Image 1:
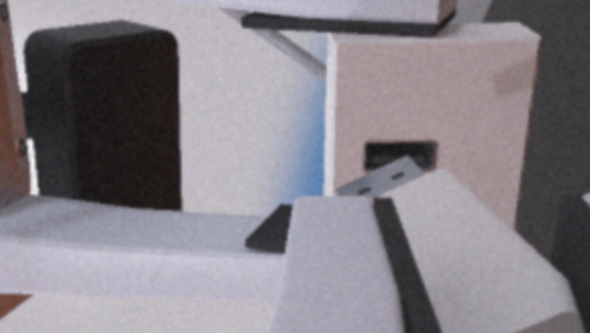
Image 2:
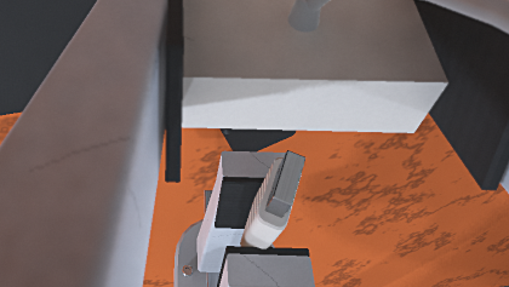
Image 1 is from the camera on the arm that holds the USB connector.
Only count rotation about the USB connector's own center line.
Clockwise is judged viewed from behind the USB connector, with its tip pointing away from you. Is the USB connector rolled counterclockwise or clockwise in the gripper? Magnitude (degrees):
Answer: counterclockwise, 22°
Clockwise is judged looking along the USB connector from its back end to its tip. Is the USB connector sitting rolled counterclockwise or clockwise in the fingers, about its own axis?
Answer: counterclockwise
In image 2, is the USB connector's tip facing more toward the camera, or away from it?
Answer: toward
